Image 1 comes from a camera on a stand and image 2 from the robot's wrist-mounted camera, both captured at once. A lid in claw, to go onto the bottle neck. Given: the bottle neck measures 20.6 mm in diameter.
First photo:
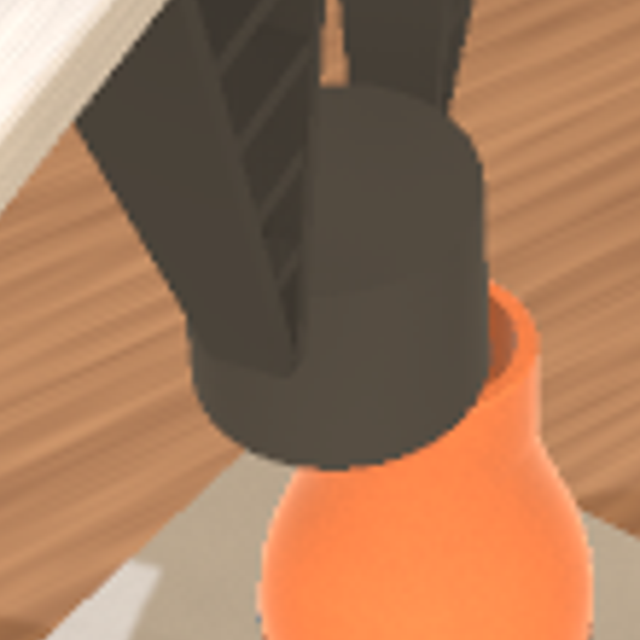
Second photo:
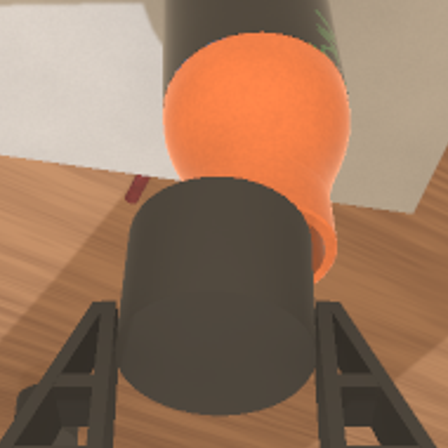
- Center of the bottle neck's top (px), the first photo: (422, 339)
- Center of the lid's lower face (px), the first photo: (341, 360)
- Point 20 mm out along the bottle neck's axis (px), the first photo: (419, 164)
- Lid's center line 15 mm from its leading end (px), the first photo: (332, 236)
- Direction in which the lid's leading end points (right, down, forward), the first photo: [0.02, 0.79, 0.61]
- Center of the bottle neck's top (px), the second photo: (268, 254)
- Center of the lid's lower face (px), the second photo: (220, 243)
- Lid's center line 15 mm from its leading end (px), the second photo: (216, 323)
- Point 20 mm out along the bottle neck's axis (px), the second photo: (278, 361)
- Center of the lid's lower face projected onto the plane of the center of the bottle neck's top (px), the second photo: (219, 234)
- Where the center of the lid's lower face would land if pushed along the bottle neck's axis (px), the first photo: (341, 377)
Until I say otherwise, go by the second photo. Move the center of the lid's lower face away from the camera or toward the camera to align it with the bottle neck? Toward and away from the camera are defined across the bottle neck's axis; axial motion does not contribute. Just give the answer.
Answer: Away
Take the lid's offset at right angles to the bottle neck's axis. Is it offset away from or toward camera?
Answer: Toward
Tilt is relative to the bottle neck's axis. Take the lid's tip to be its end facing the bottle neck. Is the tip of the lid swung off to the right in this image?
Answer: Yes.
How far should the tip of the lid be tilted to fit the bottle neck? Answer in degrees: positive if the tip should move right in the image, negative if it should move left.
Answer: -4°
